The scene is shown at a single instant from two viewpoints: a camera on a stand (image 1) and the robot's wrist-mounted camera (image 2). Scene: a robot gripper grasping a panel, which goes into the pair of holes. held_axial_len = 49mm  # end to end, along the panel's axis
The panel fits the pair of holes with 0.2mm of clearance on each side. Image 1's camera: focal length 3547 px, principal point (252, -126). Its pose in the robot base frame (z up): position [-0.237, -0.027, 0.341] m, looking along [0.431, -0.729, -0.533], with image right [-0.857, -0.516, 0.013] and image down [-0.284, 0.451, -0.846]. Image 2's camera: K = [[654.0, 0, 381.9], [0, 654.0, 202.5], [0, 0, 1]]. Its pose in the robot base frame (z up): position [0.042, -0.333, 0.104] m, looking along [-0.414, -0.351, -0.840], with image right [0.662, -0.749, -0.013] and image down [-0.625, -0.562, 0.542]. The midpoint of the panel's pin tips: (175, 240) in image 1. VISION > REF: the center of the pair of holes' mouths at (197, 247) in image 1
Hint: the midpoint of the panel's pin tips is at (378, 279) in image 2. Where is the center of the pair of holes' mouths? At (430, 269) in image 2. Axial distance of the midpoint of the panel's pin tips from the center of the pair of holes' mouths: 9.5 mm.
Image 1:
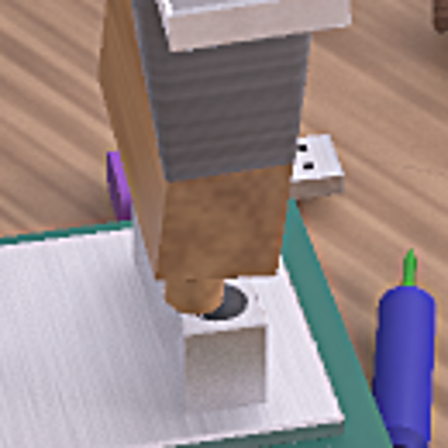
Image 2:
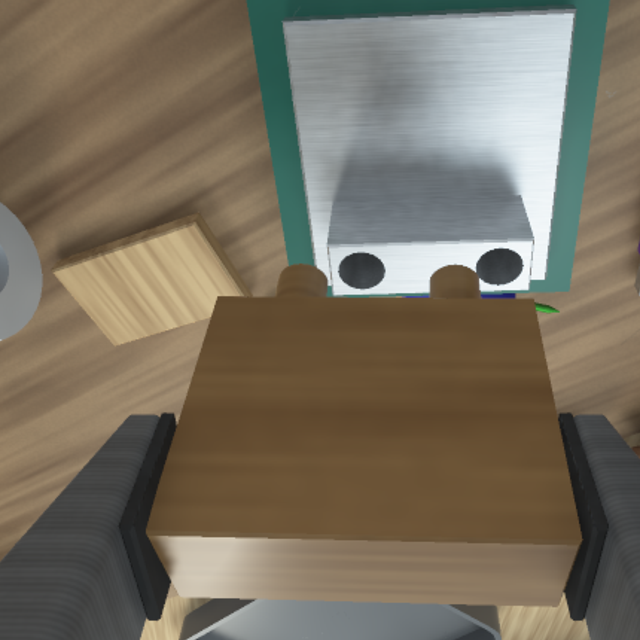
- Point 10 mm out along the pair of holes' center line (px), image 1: (198, 195)
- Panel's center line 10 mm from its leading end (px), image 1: (182, 187)
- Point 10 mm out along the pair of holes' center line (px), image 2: (433, 303)
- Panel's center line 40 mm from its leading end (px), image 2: (367, 499)
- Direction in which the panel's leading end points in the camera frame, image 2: [0.03, -0.62, 0.78]
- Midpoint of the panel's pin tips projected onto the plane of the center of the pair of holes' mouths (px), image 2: (379, 247)
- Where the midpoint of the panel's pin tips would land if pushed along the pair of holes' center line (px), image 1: (175, 291)

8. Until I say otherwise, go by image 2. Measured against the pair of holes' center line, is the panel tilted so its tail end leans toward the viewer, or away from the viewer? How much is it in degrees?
Away, 6°

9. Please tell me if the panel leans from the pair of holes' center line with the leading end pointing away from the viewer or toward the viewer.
Toward

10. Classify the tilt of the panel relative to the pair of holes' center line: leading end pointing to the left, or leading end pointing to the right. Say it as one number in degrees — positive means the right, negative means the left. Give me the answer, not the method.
1

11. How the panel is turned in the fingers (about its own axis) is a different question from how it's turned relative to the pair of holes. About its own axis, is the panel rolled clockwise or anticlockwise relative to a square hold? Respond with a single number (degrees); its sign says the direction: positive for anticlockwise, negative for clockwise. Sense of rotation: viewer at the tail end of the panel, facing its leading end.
1

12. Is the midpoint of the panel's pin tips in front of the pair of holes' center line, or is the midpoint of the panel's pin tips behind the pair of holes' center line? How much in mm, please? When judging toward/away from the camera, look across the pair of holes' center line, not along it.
In front, 5 mm

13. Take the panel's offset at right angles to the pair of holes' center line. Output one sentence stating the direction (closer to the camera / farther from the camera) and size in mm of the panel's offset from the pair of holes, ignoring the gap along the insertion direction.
The panel is 5 mm closer to the camera.

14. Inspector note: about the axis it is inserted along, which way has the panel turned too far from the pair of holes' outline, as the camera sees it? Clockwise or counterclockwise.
clockwise

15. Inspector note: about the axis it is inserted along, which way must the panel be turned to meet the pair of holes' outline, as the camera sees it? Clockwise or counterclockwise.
counterclockwise

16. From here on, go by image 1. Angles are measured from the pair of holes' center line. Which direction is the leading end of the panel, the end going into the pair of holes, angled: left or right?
left

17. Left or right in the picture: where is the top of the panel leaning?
Right

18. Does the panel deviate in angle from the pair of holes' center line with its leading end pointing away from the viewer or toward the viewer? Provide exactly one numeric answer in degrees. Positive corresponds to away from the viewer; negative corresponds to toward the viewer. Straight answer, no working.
0
